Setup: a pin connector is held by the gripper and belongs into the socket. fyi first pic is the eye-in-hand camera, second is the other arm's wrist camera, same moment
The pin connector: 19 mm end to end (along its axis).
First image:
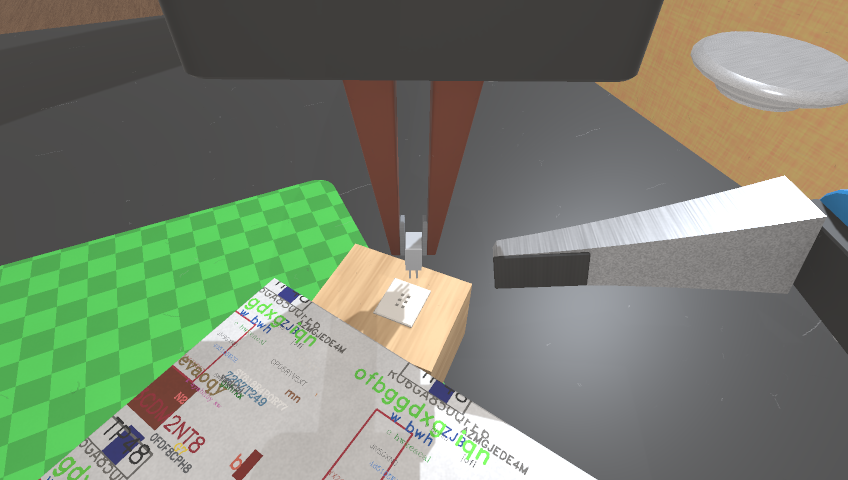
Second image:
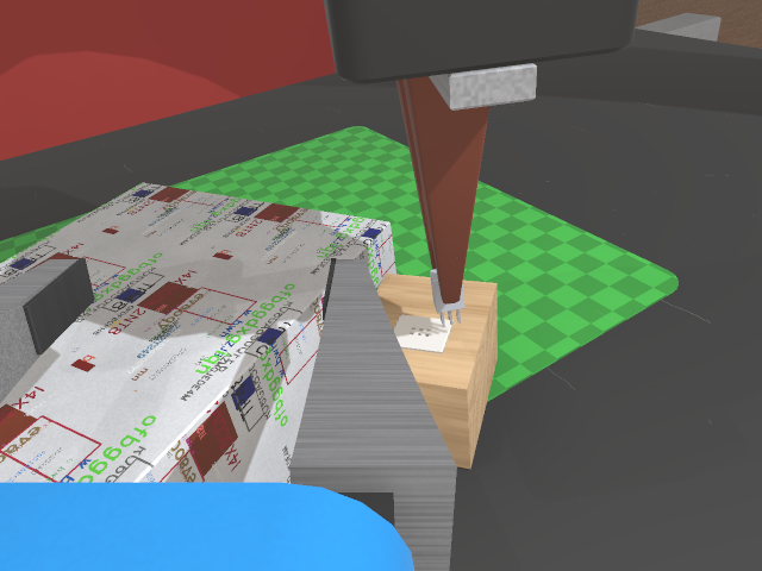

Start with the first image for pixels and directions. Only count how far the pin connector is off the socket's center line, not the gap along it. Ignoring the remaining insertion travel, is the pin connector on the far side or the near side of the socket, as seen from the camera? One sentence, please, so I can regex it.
It is on the far side.
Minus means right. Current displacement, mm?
-4 mm
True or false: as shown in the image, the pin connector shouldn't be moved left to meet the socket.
False
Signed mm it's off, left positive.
-4 mm
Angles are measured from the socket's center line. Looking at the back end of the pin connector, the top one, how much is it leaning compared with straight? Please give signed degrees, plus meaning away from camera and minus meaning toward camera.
-2°
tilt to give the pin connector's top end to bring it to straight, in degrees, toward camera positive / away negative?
-2°
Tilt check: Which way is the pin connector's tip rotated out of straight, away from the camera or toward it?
The tip is rotated 2° away from the camera.
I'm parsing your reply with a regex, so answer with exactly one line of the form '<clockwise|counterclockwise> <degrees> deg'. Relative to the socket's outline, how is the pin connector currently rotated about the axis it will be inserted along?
counterclockwise 25 deg
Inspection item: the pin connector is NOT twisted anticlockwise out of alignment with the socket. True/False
False
